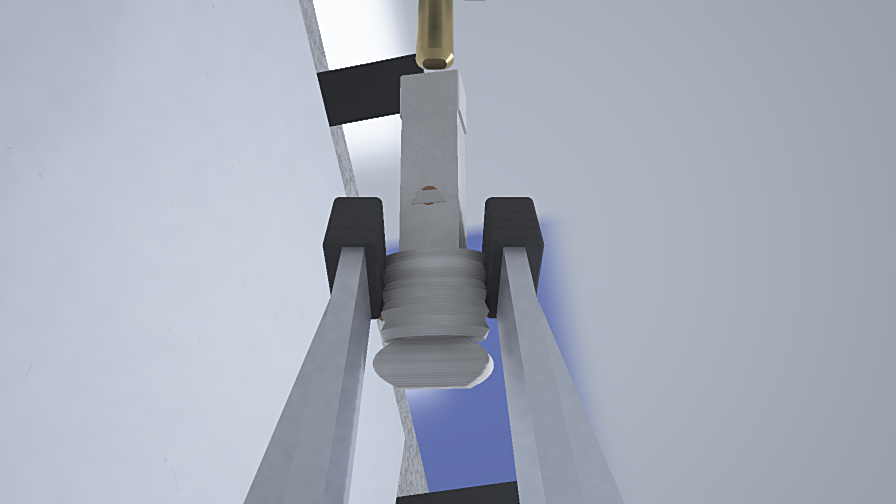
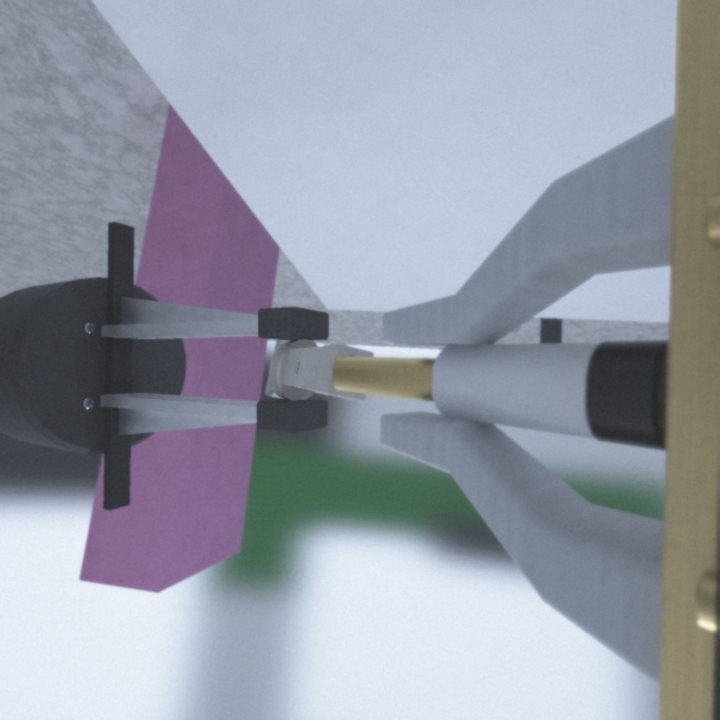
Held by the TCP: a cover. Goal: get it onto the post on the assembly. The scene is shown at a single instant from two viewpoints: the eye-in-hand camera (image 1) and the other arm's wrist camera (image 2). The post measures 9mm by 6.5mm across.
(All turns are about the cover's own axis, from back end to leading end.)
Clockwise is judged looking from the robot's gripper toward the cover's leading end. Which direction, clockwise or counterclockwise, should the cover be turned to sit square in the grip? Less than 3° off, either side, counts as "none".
Clockwise
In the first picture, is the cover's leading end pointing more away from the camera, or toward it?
Away
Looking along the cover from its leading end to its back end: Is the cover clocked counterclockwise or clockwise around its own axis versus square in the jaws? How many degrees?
Clockwise, 11°
